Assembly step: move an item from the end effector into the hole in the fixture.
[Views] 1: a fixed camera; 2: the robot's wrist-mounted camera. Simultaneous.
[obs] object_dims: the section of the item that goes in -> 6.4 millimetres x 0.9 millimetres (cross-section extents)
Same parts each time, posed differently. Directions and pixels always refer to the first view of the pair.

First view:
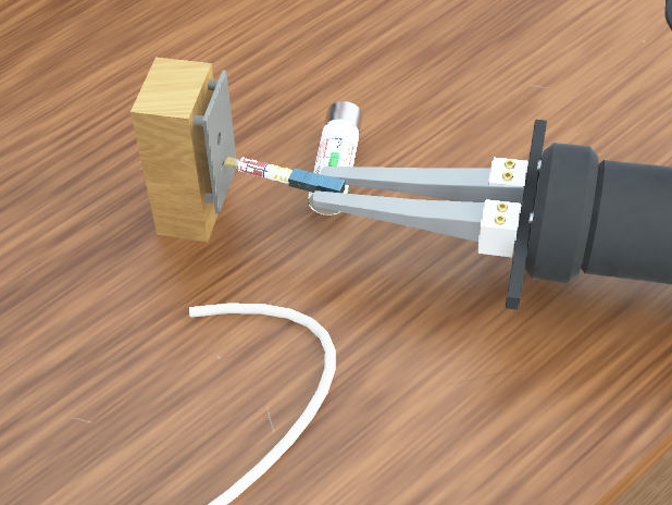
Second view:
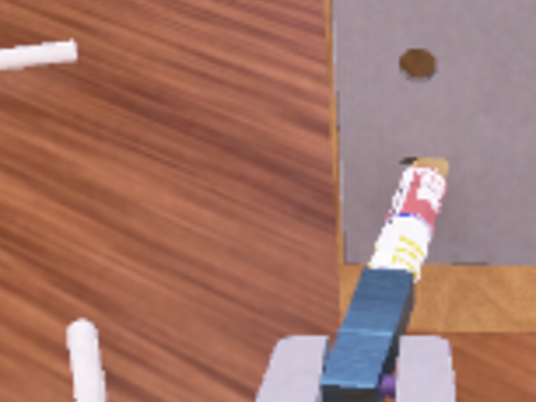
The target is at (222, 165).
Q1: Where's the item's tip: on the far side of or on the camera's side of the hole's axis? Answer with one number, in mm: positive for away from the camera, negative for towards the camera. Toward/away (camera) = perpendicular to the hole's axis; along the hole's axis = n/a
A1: 1

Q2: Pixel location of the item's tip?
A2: (226, 160)

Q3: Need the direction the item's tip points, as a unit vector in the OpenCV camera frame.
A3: [-0.91, -0.29, 0.30]

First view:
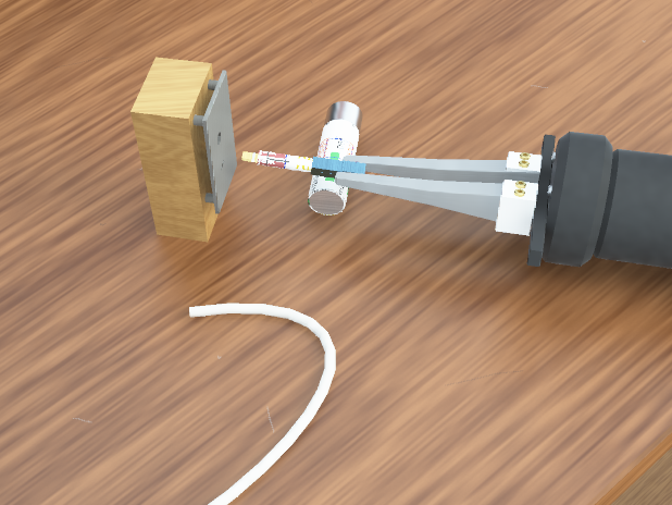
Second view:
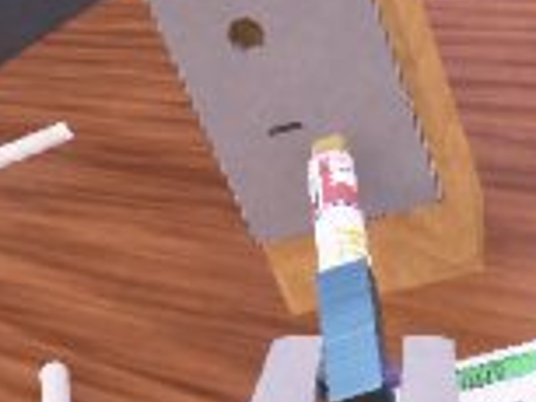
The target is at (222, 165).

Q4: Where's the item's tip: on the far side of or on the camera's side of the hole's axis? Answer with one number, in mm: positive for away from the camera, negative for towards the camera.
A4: 6

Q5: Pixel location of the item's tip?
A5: (242, 155)

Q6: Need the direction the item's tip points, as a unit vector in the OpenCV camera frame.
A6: [-0.99, -0.15, 0.04]

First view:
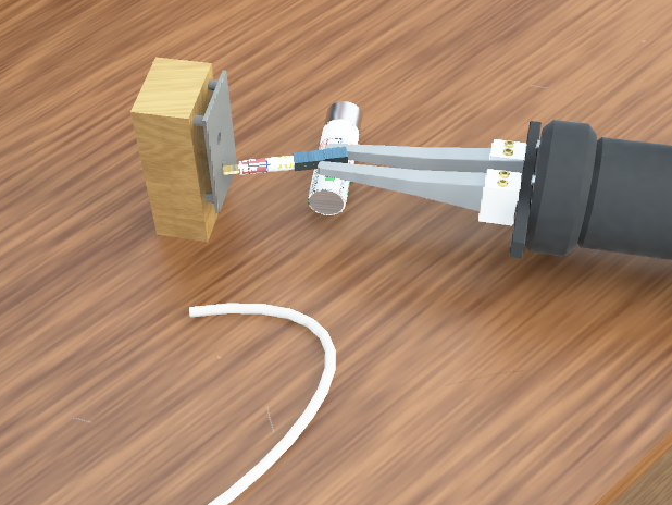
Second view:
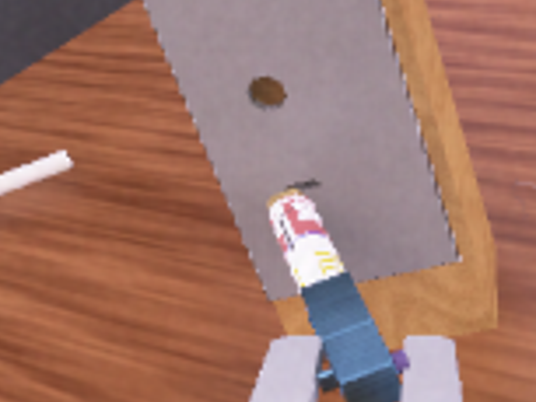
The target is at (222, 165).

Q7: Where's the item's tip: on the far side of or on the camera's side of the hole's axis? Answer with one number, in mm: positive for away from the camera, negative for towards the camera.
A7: -2

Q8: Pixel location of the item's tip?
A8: (223, 169)

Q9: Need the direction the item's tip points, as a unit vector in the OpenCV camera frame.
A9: [-0.99, 0.10, 0.05]
